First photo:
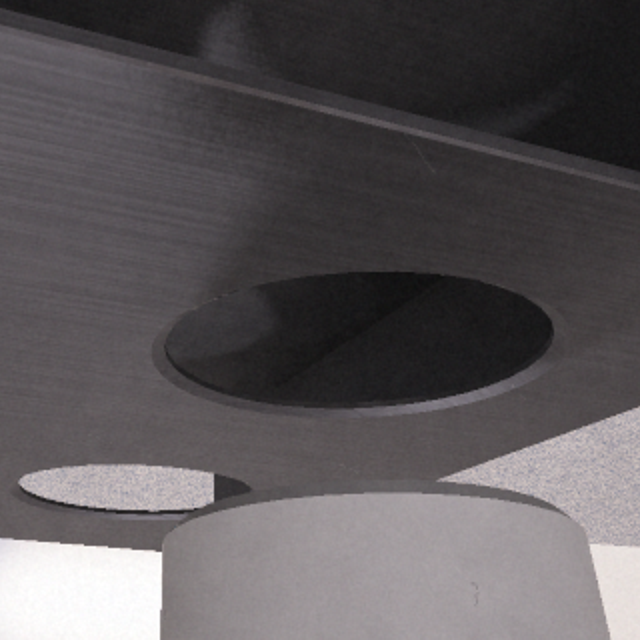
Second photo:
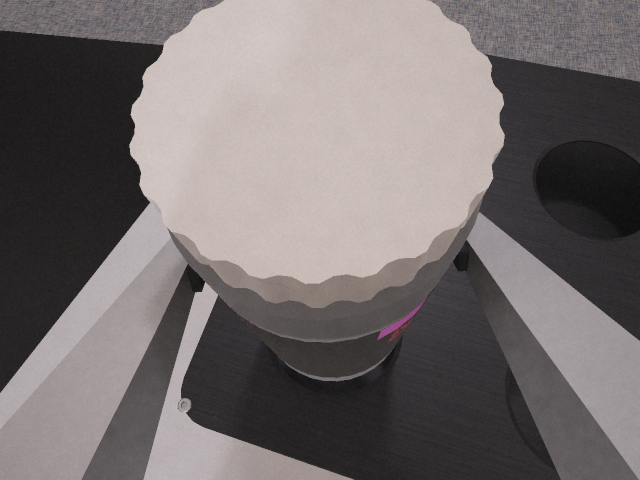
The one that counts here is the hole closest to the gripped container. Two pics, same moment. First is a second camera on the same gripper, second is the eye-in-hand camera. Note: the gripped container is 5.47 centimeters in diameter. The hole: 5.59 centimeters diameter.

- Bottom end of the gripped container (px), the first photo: (366, 532)
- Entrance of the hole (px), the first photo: (353, 358)
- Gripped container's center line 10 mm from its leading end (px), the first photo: (373, 615)
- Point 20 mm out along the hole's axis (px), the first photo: (366, 500)
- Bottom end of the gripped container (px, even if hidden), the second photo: (332, 308)
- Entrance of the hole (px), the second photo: (333, 326)
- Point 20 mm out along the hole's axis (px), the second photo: (332, 314)
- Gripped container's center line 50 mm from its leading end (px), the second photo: (328, 267)
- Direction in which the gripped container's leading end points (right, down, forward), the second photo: [0.05, 0.38, 0.93]
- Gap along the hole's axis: 0.0238 m
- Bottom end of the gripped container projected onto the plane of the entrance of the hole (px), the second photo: (333, 323)
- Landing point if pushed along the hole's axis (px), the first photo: (351, 361)
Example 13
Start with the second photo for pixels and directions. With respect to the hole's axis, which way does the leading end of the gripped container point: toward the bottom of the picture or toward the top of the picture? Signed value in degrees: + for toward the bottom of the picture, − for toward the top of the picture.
-3
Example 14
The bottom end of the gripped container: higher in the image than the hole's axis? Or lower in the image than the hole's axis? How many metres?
Higher, 0.0014 m
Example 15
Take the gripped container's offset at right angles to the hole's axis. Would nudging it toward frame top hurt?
Yes
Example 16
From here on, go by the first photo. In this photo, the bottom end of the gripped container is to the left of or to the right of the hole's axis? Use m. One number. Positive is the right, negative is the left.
-0.0003
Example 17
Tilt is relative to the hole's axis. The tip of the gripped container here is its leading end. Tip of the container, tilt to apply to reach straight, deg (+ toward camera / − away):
3°
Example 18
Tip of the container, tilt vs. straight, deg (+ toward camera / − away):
-3°
